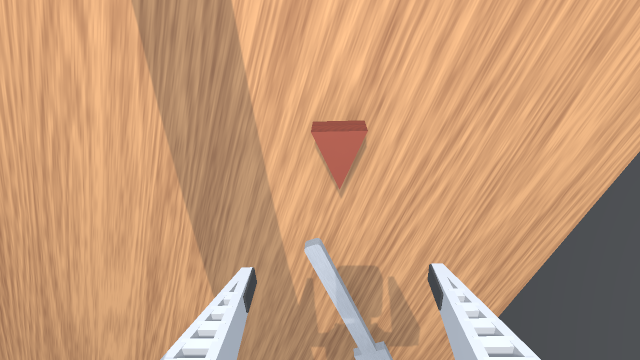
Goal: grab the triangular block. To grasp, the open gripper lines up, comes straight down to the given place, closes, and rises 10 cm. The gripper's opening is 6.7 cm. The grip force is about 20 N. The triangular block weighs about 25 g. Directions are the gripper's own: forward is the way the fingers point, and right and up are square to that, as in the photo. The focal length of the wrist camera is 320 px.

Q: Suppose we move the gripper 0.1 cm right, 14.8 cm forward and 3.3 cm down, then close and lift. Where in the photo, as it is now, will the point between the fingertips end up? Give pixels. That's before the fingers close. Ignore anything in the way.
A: (339, 179)

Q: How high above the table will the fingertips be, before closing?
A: 1.2 cm

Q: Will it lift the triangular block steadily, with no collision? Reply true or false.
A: true

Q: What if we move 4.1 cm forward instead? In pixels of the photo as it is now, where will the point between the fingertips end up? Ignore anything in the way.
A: (338, 216)

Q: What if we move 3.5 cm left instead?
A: (252, 274)
